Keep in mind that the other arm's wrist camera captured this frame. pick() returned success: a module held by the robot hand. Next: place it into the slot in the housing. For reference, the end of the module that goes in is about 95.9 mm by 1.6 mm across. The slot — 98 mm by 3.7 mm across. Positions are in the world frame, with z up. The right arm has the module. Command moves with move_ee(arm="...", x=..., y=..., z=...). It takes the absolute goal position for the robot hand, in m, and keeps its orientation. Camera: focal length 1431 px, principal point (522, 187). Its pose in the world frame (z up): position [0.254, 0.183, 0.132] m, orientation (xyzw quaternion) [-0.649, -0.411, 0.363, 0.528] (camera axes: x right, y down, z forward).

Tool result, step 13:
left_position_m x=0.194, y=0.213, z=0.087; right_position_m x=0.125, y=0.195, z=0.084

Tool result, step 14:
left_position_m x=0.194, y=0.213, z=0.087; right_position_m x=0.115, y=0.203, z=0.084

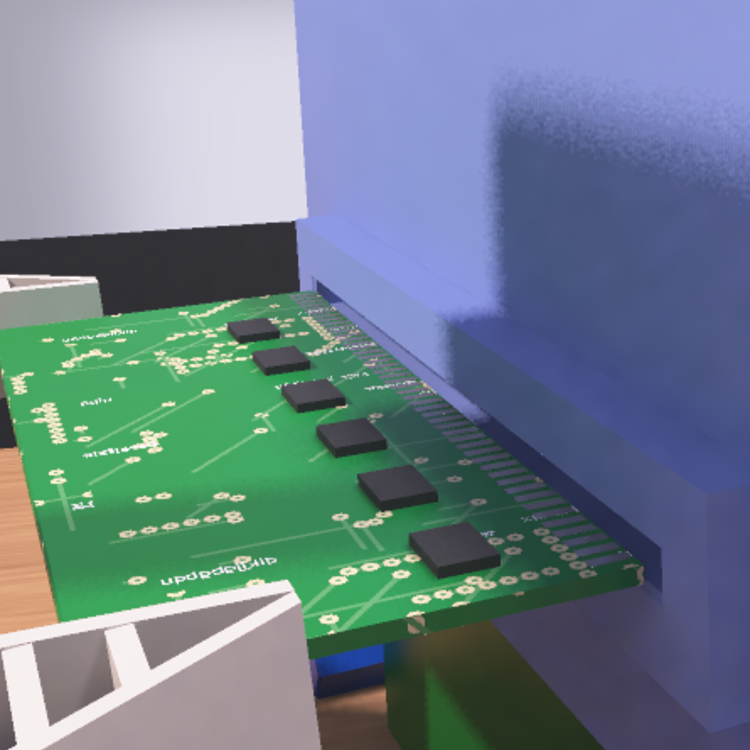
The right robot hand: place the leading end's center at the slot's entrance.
move_ee(arm="right", x=0.115, y=0.203, z=0.084)
